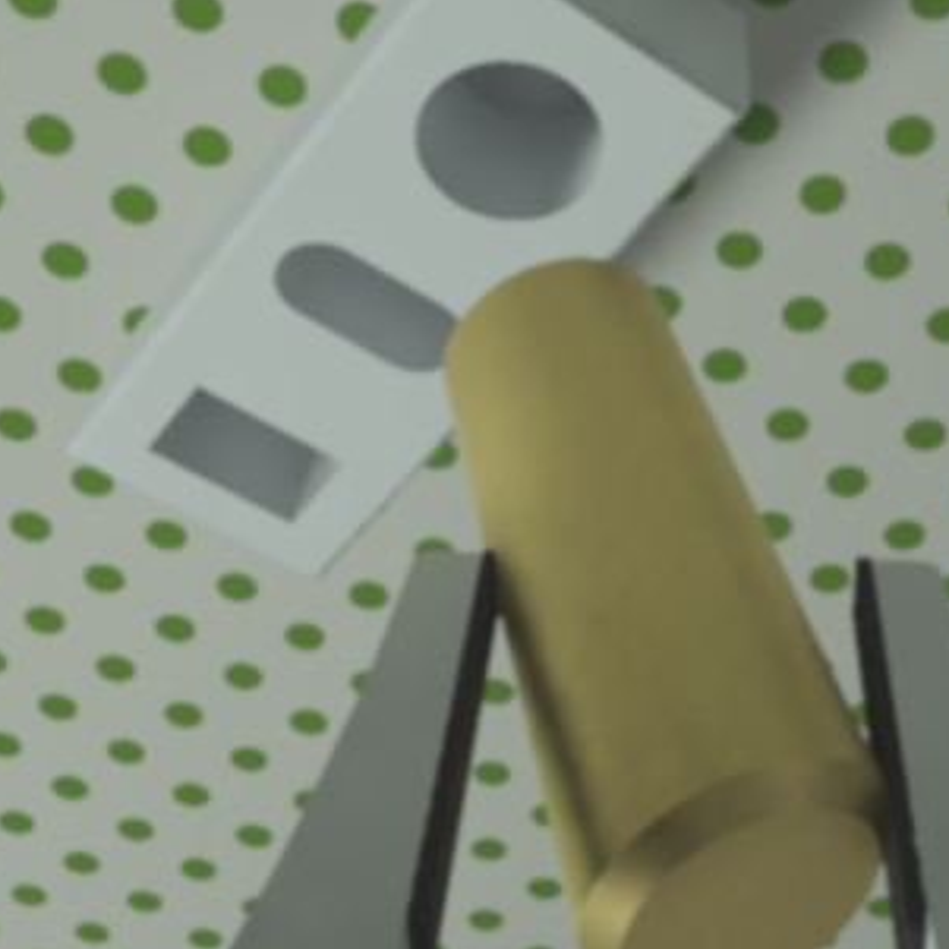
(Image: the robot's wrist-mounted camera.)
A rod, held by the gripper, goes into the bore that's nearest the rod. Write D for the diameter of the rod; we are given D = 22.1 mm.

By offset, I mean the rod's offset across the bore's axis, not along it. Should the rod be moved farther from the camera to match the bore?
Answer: Yes
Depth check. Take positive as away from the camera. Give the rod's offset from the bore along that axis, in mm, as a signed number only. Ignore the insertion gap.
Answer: -2
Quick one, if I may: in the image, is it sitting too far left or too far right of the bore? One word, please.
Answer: right
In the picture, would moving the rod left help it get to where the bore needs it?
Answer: Yes
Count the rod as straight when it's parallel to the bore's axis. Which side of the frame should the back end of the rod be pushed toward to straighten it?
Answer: Left
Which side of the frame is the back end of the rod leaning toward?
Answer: Right
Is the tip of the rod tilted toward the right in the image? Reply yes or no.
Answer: no
